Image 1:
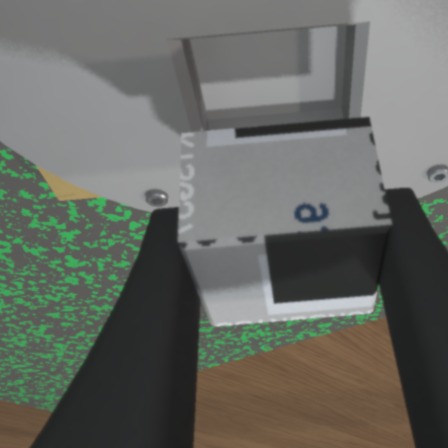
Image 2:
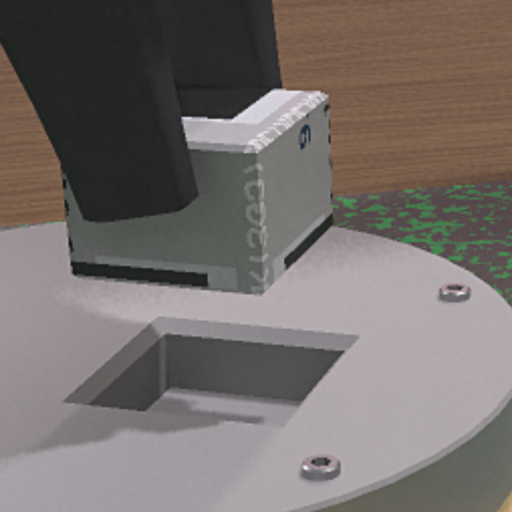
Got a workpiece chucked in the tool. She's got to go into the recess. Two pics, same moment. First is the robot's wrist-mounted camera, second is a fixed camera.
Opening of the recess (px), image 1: [274, 103]
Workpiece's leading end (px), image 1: [279, 177]
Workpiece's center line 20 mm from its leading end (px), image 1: [288, 279]
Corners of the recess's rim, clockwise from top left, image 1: [180, 47], [357, 32], [348, 147], [208, 159]
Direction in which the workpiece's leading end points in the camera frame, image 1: [-0.07, -0.84, 0.54]
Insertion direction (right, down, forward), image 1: [-0.07, -0.84, 0.54]
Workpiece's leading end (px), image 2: [207, 254]
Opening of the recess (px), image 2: [216, 367]
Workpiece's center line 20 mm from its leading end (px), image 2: [197, 119]
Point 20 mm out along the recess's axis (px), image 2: [207, 240]
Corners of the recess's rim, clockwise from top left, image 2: [79, 398], [164, 321], [344, 339], [275, 419]
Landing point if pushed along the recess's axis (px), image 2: [215, 367]
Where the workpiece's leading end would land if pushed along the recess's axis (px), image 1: [273, 102]

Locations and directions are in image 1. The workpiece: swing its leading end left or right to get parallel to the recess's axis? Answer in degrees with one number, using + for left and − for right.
0

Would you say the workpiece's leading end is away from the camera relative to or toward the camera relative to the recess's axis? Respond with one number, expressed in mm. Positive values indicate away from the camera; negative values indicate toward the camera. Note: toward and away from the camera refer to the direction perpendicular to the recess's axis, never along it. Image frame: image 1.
0

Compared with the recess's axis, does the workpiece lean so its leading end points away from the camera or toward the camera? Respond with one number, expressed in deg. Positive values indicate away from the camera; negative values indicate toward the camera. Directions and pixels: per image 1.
0

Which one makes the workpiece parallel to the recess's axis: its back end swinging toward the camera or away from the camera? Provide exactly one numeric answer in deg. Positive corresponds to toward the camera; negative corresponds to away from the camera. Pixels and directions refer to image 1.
0
